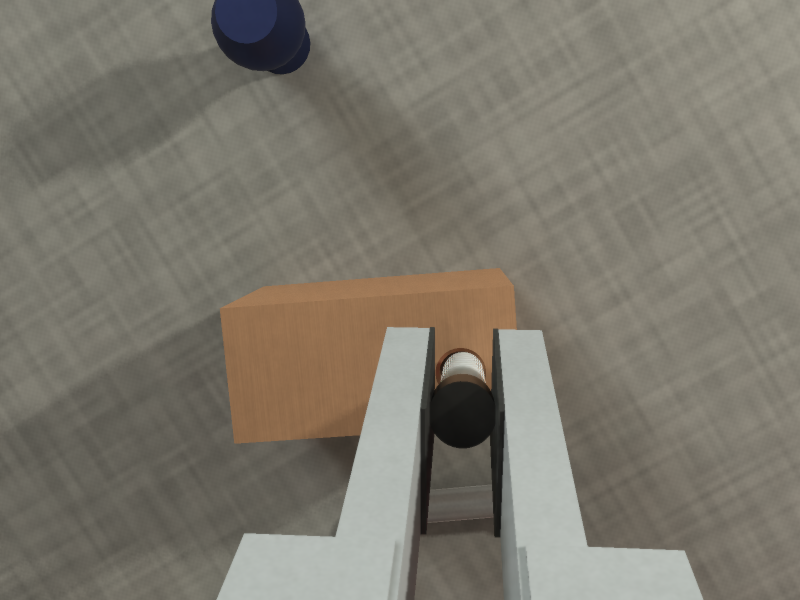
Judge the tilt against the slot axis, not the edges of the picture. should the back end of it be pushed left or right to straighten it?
right
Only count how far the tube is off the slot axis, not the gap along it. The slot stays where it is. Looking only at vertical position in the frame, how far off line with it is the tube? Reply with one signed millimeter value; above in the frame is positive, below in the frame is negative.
+0.7 mm
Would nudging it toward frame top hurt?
Yes
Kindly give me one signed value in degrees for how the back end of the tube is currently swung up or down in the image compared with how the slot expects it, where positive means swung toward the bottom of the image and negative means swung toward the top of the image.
-4°
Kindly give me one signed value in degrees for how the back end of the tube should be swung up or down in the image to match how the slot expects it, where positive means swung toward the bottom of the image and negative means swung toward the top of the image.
+4°
